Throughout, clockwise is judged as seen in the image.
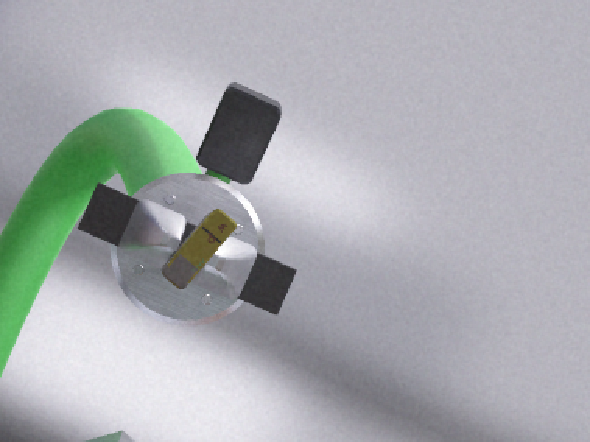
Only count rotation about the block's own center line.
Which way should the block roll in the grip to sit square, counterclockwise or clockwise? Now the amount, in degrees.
counterclockwise, 16.7 deg
